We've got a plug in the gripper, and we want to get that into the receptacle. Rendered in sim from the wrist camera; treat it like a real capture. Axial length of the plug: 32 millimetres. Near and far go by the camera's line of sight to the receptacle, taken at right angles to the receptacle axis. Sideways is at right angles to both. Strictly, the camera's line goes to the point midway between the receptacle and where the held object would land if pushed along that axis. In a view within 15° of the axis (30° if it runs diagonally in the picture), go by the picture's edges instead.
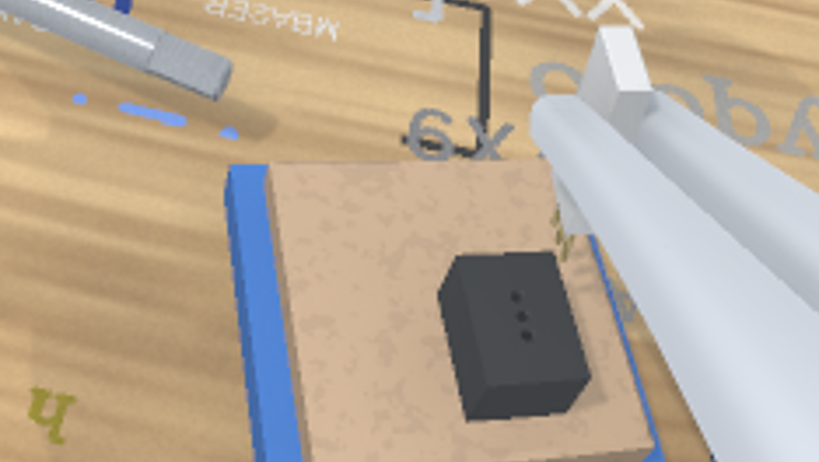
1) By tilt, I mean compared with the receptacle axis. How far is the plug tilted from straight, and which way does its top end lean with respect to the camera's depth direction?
5 degrees, top end toward the camera
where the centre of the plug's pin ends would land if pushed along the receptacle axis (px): (557, 242)
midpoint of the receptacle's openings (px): (522, 315)
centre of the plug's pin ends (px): (558, 241)
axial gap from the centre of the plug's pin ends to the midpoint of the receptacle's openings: 0.3 mm
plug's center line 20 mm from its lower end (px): (598, 133)

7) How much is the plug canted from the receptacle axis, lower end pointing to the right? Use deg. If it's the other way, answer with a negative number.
5

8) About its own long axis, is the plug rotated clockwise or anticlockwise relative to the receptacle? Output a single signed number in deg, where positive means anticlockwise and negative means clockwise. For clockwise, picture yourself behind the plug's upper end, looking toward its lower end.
-4
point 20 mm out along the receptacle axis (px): (584, 207)

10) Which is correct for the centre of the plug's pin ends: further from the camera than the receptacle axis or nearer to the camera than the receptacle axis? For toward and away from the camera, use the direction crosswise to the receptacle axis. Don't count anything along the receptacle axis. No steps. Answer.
further

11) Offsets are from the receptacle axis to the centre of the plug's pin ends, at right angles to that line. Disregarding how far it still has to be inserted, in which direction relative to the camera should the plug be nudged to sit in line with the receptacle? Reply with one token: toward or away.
toward

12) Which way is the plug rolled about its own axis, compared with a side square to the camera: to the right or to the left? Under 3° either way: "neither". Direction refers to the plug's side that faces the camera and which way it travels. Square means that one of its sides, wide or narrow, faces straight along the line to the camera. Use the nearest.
right
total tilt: 7°
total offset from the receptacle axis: 11.8 mm
